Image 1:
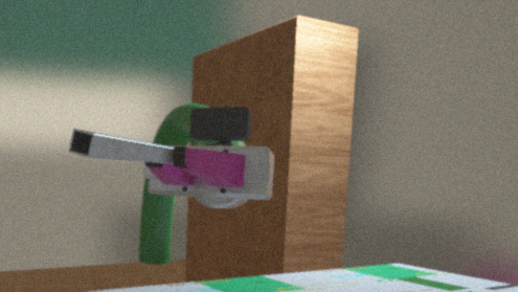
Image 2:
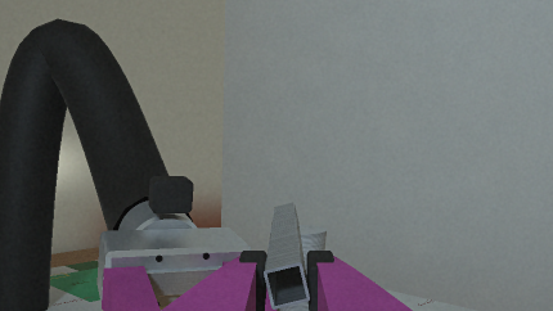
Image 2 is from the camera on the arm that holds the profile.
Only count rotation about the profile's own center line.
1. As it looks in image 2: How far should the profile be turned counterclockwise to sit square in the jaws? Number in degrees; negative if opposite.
-13

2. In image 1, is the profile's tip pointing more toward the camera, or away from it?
toward
